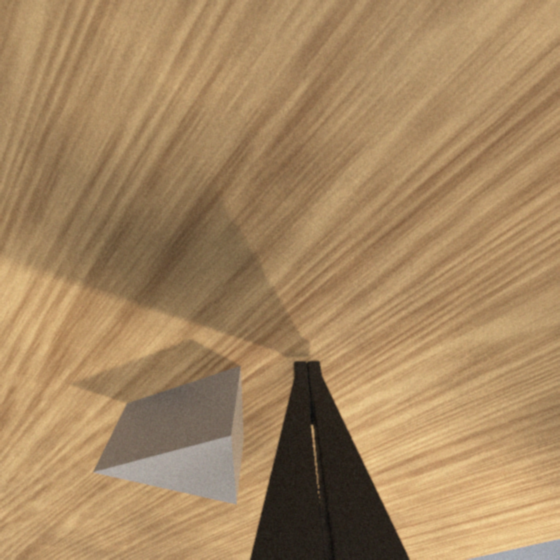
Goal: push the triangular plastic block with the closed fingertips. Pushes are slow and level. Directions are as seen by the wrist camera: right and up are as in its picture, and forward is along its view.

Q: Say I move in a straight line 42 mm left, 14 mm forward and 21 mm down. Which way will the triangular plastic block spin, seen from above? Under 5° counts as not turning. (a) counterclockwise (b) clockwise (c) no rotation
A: a

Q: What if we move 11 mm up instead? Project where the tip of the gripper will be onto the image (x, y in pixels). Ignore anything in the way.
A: [306, 339]

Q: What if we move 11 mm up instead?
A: [306, 339]
